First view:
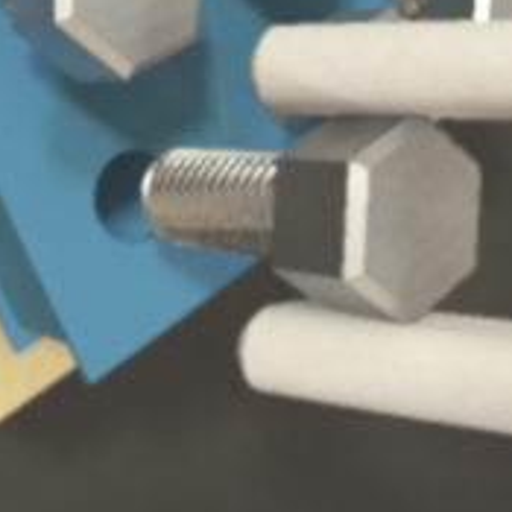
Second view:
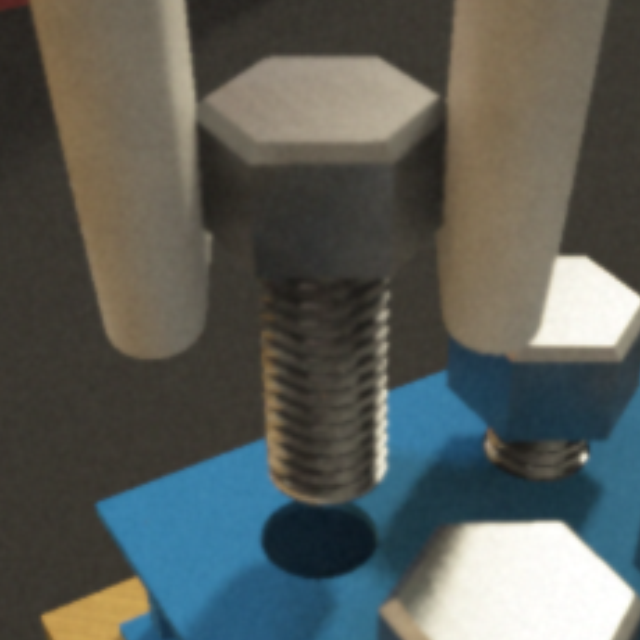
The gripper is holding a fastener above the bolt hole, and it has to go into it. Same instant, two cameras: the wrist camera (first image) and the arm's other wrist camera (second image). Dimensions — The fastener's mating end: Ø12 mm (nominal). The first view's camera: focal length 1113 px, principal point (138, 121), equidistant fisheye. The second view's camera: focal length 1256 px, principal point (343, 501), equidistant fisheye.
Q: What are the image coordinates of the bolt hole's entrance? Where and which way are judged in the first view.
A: (133, 196)

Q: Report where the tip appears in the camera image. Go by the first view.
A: (179, 195)

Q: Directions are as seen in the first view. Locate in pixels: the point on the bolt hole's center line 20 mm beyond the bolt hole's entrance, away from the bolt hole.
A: (229, 208)

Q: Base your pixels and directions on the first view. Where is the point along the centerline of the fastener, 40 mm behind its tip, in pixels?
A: (424, 220)

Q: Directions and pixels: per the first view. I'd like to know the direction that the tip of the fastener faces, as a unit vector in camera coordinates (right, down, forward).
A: [-0.56, -0.01, 0.83]

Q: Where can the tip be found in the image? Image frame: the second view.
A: (326, 468)

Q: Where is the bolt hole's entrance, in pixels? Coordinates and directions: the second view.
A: (319, 536)

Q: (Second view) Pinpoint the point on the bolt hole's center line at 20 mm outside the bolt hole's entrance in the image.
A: (316, 385)

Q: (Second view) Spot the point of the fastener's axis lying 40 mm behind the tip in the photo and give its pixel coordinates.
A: (321, 96)

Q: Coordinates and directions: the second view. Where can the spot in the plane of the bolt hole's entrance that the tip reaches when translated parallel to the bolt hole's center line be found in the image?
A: (327, 537)

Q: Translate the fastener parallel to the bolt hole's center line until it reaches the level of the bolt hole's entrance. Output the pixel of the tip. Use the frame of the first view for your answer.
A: (135, 190)

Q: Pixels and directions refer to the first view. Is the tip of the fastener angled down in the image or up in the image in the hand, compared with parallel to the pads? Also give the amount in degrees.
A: 0.0°

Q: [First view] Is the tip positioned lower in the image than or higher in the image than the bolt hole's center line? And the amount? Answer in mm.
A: higher, 1 mm

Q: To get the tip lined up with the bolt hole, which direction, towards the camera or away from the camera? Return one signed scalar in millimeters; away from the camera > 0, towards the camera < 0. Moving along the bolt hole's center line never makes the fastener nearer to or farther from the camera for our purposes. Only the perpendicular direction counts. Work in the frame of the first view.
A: 0
